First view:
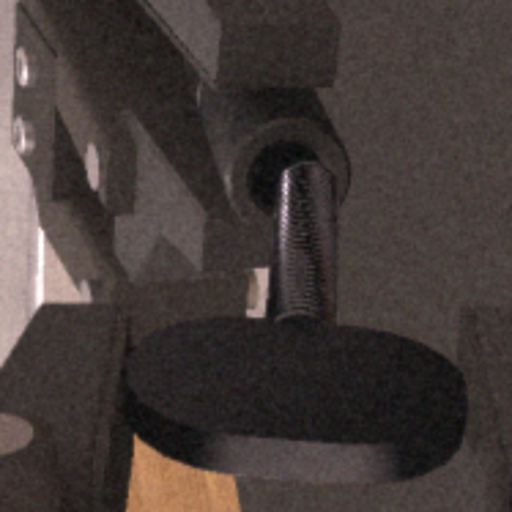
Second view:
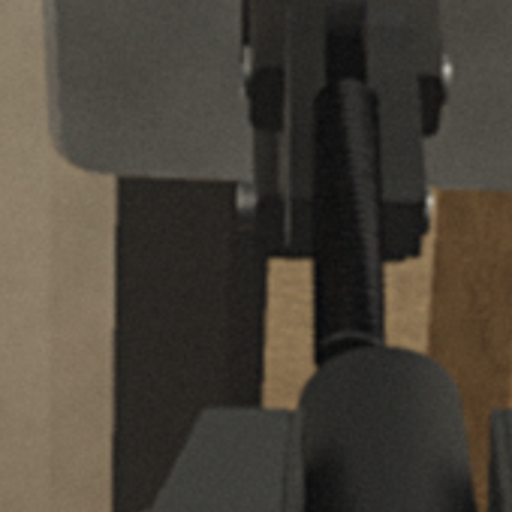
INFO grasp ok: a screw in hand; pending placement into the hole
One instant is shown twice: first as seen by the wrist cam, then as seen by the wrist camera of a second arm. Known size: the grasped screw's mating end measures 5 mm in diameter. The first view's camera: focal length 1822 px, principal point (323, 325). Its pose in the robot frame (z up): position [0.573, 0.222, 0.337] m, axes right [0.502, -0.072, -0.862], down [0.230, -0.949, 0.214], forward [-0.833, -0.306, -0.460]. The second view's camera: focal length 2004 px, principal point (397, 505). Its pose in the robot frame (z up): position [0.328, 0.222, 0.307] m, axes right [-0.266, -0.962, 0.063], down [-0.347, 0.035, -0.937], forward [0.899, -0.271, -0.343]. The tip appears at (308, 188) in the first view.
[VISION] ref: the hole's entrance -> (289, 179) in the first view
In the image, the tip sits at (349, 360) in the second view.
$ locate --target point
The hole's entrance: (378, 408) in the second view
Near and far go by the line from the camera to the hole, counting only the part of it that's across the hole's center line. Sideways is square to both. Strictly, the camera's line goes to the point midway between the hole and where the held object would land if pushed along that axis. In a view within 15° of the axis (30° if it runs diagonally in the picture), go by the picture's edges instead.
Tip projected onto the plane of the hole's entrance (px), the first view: (296, 161)
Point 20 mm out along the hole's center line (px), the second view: (361, 234)
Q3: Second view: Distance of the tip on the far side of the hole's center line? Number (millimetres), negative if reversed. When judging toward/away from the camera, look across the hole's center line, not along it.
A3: 0
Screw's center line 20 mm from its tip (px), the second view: (346, 154)
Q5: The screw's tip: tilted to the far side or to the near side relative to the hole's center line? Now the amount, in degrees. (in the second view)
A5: 10.6° to the far side
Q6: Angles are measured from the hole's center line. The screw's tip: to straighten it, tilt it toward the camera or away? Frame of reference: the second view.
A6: Toward, by 10.6°.
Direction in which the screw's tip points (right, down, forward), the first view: [0.02, -0.47, 0.88]
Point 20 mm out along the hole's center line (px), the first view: (333, 282)
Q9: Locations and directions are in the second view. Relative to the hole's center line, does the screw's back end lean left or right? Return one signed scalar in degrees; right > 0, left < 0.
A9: +2.9
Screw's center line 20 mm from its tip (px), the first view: (301, 304)
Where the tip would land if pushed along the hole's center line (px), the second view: (354, 415)
